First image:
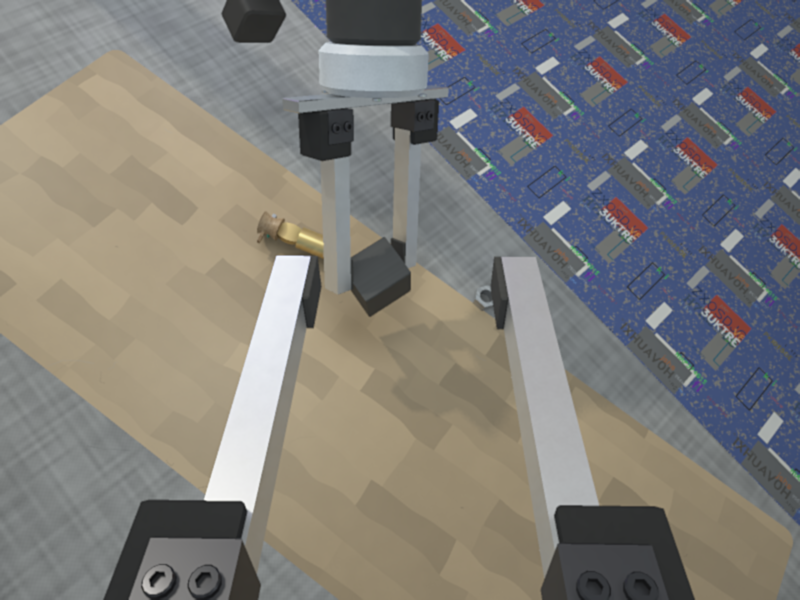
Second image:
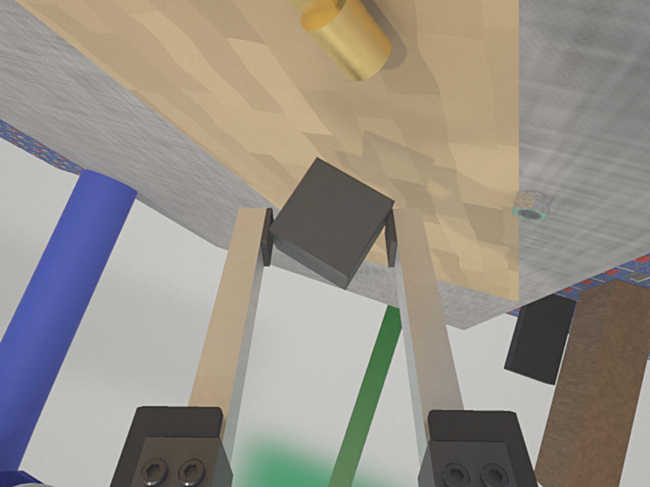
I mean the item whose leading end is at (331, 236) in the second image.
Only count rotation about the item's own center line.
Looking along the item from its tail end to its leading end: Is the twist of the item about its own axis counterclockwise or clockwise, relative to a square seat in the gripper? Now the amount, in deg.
clockwise, 31°

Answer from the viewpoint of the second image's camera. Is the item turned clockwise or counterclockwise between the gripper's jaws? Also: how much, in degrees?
clockwise, 31°

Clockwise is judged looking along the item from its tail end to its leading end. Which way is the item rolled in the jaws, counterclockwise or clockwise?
clockwise

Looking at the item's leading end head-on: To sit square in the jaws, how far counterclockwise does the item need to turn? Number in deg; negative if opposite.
-31
